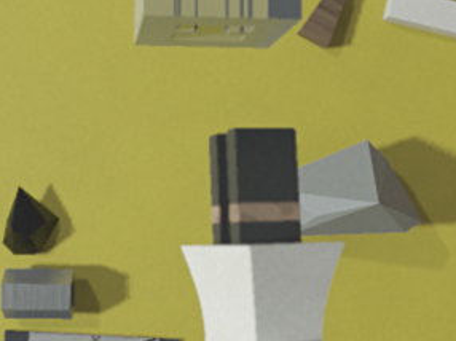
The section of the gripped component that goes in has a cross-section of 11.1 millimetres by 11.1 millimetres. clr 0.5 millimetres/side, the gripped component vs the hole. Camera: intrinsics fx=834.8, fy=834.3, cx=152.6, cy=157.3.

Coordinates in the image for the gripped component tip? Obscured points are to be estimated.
(251, 131)

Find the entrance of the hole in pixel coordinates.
(211, 33)

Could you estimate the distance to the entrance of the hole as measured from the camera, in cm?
14.5 cm

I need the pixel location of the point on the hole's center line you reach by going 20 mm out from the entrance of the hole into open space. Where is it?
(210, 149)

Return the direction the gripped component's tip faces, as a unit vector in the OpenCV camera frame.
[-0.03, -0.99, 0.10]

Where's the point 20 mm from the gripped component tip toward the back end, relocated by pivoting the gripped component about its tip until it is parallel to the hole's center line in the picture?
(250, 250)

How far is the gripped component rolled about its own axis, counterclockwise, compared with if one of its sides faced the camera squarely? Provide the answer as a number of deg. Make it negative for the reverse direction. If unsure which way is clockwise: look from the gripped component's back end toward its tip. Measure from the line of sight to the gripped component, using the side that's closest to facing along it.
-25

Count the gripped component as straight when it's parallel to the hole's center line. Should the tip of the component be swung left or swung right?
It should be swung right.

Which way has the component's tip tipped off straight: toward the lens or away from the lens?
Away from the lens, by 2°.

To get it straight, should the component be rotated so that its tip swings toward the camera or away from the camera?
Toward the camera

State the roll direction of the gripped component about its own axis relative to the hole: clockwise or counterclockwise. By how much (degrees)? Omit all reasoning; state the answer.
14° clockwise

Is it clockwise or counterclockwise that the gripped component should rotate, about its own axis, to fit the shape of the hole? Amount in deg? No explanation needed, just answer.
14° counterclockwise
